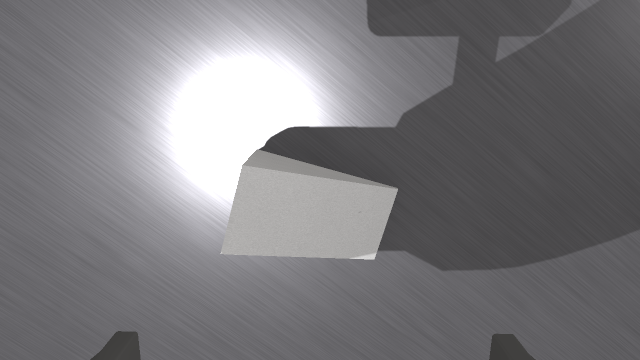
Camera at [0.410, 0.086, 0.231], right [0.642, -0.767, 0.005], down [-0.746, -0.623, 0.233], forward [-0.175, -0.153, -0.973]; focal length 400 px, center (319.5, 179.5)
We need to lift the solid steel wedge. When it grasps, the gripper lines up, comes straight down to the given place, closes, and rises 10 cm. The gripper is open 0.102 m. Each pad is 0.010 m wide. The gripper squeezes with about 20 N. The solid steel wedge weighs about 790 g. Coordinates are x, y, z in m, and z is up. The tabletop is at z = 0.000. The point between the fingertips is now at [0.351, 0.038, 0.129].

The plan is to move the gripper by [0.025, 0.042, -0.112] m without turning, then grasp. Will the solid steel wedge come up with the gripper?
No
